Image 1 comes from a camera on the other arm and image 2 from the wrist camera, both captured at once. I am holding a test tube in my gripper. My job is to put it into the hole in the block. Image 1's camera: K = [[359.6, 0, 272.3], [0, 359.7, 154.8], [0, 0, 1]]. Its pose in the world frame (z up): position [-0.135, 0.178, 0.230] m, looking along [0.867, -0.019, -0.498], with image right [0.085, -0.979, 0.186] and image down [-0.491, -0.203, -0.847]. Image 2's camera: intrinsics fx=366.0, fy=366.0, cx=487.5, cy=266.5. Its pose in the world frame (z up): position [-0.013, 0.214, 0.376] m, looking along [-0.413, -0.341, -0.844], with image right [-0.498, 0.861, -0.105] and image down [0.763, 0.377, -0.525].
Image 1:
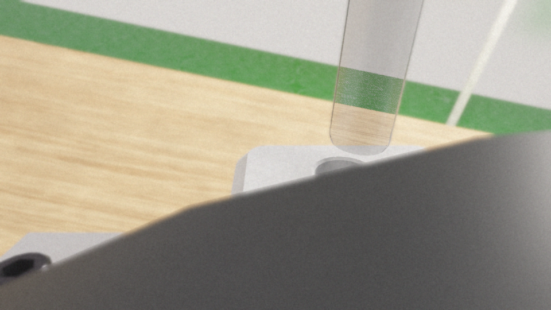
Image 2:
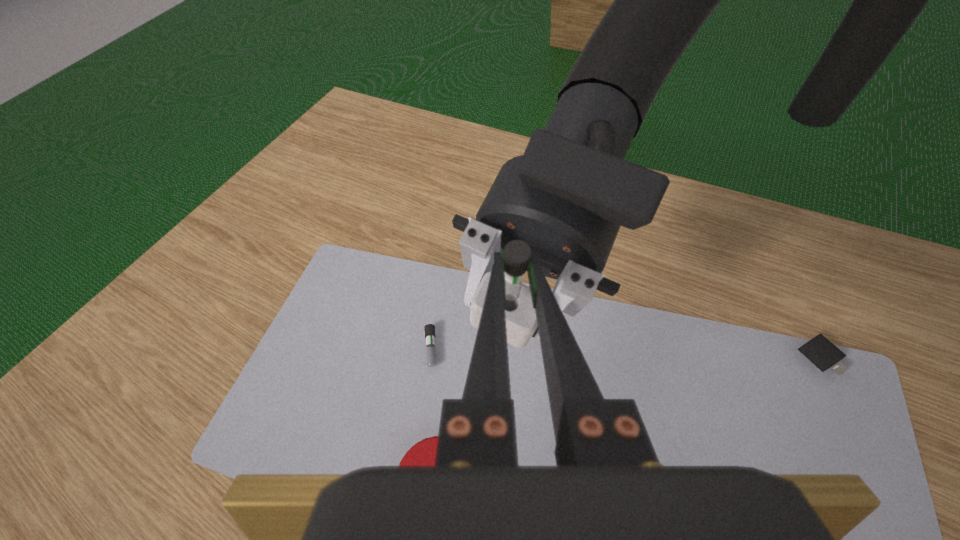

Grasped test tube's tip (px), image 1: (358, 142)
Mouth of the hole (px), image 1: (344, 172)
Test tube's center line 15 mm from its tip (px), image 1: (378, 38)
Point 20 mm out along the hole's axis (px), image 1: (358, 47)
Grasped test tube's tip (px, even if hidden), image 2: (511, 293)
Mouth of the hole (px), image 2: (510, 302)
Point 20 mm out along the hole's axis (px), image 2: (514, 287)
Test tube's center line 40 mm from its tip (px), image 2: (516, 256)
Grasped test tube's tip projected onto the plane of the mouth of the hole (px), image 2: (509, 298)
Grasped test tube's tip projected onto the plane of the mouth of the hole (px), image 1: (353, 179)
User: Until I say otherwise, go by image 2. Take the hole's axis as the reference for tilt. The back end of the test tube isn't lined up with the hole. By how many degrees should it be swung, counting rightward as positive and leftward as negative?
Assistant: +3°
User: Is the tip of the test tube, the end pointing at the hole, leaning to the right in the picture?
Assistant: Yes
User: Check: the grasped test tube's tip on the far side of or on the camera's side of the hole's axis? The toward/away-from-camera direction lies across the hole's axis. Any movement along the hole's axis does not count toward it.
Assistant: Far side
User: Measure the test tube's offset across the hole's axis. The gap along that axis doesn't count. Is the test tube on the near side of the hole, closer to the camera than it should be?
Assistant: No
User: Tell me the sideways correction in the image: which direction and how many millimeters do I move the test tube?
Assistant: Right, 1 mm
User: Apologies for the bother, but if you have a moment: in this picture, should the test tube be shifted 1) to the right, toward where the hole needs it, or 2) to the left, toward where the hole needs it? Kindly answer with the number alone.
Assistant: 1
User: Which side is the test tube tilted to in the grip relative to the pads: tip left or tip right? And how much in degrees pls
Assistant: 0°
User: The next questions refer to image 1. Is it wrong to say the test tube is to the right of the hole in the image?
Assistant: No
